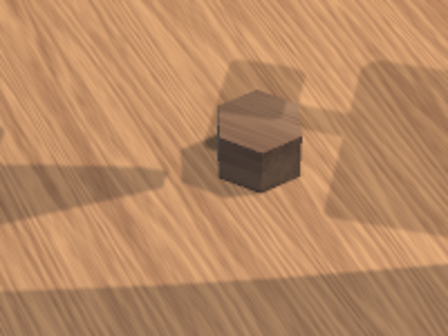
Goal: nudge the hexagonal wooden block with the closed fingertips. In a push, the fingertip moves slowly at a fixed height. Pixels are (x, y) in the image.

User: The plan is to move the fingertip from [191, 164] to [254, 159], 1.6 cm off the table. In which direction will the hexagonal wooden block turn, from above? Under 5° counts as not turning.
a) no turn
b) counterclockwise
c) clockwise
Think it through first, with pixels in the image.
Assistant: In the image, it goes mostly right.
The center of mass is at [258, 141]. Projected to the push's height, it's at [259, 135].
The push's line passes below the center of mass.
Pushing right, below the center of mass, turns it counterclockwise.
Answer: b
